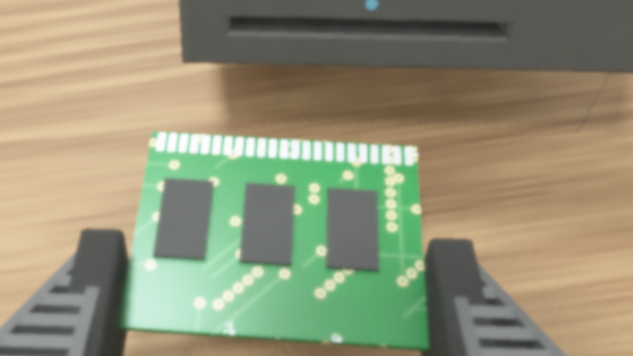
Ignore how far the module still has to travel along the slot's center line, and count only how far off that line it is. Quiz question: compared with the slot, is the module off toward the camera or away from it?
Away from it

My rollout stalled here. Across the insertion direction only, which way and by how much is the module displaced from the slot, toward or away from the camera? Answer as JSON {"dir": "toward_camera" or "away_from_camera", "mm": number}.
{"dir": "away_from_camera", "mm": 15.6}

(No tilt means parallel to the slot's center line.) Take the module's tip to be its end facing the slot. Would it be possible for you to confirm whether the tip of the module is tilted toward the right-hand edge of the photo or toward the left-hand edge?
It is tilted toward the right-hand edge.

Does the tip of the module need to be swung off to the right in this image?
No.

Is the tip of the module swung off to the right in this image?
Yes.

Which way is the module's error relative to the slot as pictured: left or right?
Left

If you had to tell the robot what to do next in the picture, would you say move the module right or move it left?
I'd say move it right.

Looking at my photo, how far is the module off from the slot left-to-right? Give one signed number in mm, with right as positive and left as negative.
-16.9 mm

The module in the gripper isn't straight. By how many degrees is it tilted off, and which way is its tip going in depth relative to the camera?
20°, tip toward the camera

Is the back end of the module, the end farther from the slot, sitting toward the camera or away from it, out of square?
Away from it
